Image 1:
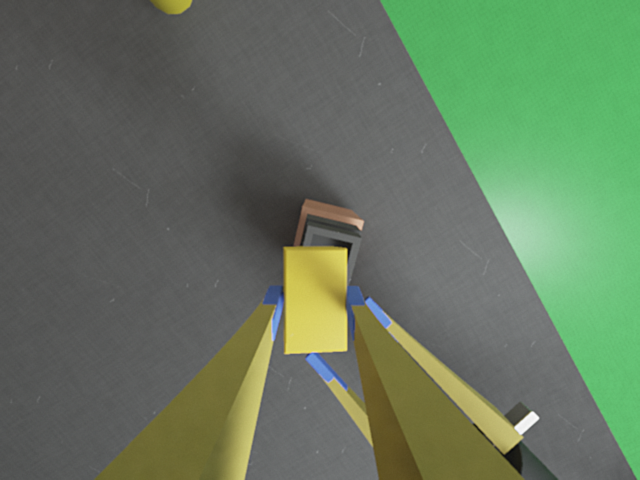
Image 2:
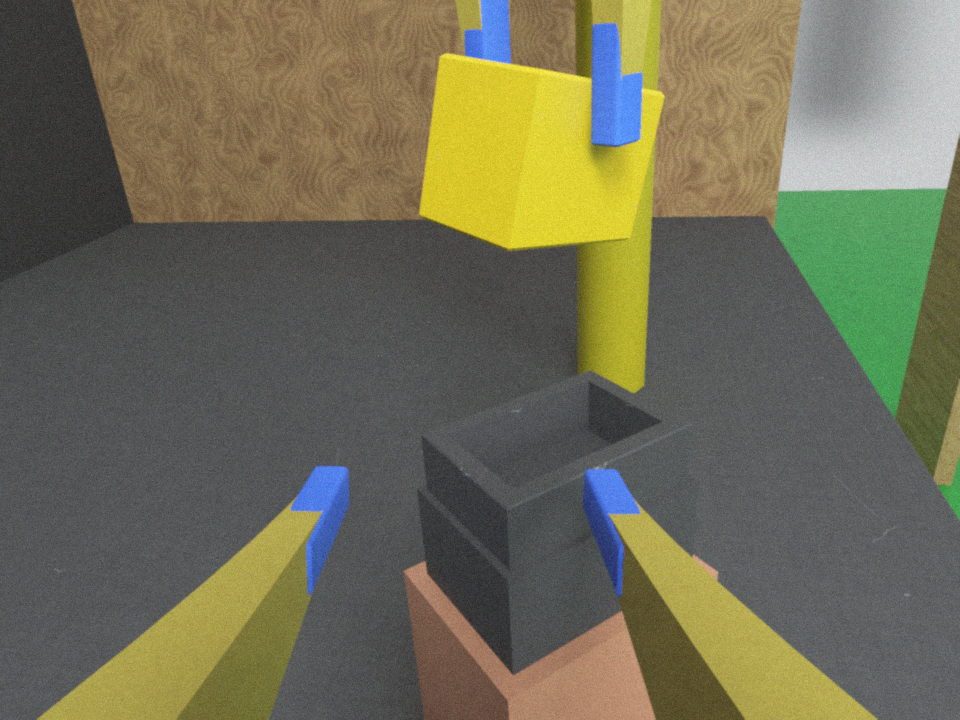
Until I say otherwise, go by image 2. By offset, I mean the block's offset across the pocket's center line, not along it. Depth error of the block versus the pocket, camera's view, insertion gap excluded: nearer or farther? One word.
farther
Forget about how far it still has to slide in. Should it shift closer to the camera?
Yes
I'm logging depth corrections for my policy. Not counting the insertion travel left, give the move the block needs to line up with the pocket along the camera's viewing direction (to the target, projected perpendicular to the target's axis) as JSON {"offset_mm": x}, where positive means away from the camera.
{"offset_mm": -9.9}
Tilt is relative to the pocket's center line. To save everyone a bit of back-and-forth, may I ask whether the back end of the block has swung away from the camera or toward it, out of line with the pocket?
Away
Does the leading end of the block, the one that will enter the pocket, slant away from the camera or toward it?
toward
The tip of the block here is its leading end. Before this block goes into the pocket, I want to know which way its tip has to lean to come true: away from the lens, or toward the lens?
Away from the lens
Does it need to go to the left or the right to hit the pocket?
right
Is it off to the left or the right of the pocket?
left
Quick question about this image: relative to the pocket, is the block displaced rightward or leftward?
It's displaced leftward.
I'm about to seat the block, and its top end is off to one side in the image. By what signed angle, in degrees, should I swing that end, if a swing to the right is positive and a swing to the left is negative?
-12.4°
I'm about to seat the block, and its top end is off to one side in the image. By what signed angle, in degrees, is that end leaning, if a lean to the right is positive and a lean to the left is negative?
12.4°
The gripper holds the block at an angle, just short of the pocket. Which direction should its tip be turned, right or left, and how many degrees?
Right, 12.4 degrees
